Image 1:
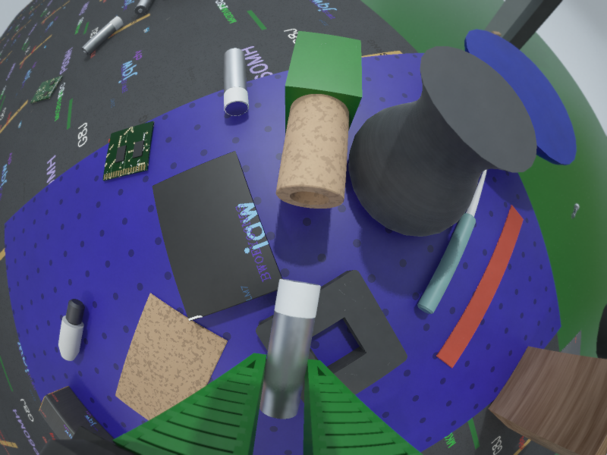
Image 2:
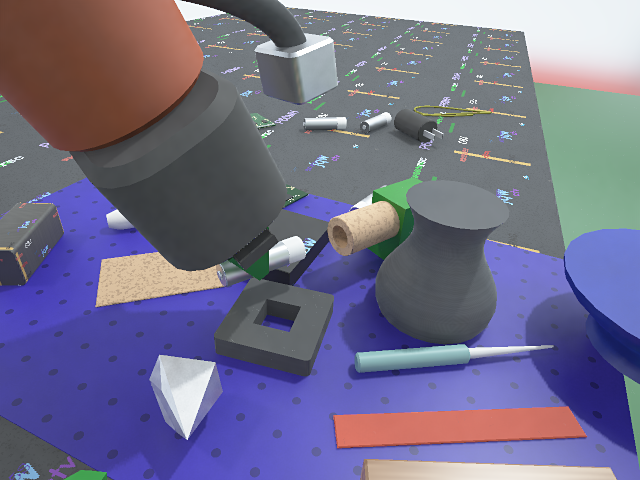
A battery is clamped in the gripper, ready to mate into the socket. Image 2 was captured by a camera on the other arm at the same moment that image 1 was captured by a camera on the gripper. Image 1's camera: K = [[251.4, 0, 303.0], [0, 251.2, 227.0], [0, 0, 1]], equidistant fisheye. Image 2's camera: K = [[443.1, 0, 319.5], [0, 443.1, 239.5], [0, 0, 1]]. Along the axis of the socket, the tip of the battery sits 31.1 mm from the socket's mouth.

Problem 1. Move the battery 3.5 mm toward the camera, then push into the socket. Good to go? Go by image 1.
No. That move goes the wrong way. Tilt the battery's back end 3° right, pivoting on its tip. Move the battery 3.5 mm away from the camera. Then push it straight in.
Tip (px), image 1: [300, 281]
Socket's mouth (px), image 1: [309, 198]
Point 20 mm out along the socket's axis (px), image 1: [303, 251]
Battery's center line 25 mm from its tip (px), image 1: [288, 350]
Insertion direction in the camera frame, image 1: [0.12, -0.97, 0.20]
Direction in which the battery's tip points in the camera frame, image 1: [0.16, -0.97, 0.19]
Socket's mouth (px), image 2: [339, 236]
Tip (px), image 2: [299, 247]
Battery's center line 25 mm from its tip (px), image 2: [262, 260]
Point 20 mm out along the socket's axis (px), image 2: [314, 246]
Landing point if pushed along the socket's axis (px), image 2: [340, 232]
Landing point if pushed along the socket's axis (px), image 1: [310, 195]
